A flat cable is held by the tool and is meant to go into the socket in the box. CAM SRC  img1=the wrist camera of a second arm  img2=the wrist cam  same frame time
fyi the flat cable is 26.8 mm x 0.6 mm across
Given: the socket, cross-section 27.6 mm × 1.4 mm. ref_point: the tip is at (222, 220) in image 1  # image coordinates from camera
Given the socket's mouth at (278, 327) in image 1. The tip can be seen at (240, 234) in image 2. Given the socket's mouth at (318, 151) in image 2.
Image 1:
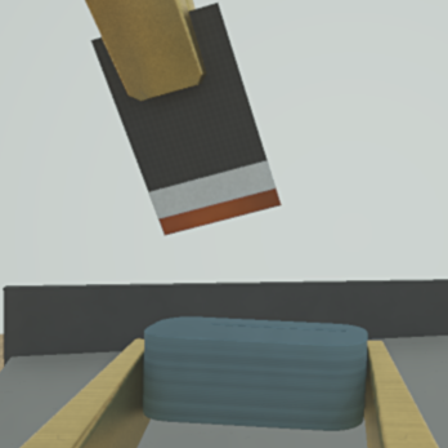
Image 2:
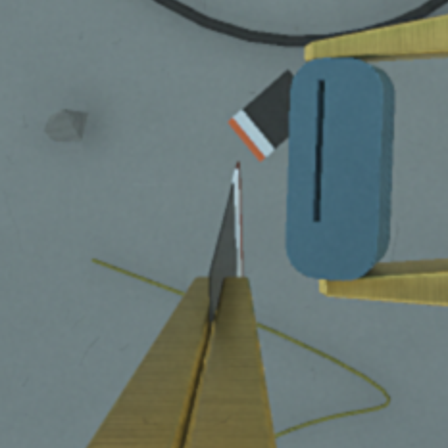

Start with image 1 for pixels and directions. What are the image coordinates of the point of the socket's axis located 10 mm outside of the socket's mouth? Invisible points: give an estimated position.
(280, 278)
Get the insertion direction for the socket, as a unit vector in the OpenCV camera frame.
[-0.04, 1.00, 0.06]
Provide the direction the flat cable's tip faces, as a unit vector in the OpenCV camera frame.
[0.26, 0.92, 0.28]
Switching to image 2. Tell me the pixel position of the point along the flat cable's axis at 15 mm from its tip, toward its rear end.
(232, 274)
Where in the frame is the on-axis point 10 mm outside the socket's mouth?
(305, 152)
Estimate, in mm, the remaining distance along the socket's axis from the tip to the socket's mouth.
21 mm
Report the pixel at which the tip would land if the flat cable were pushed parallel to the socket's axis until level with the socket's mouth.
(275, 222)
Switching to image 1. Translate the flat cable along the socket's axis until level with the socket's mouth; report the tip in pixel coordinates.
(220, 315)
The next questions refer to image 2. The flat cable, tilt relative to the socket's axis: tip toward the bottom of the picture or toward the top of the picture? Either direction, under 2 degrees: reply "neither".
up
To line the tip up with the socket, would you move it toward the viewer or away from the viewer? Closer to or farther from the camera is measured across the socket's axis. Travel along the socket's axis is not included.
toward
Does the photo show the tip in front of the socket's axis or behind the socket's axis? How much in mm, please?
behind, 12 mm
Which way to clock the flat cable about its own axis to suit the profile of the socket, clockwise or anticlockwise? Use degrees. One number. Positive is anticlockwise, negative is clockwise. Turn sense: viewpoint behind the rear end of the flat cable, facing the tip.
0
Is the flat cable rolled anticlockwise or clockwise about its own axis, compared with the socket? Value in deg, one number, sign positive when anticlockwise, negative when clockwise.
0
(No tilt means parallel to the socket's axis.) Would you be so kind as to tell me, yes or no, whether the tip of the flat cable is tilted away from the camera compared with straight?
Yes
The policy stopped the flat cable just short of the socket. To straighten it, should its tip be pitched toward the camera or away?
Its tip should be pitched toward the camera.
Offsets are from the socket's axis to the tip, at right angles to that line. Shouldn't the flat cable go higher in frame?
Yes
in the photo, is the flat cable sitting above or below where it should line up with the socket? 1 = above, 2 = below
2
